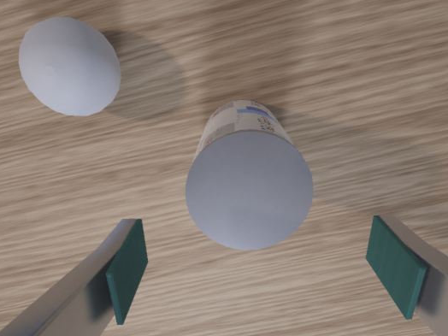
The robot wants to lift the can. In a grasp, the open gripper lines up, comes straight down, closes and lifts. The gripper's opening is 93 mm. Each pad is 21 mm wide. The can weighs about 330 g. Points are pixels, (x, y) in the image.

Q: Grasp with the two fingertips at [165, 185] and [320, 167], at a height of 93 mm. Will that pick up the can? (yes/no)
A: yes
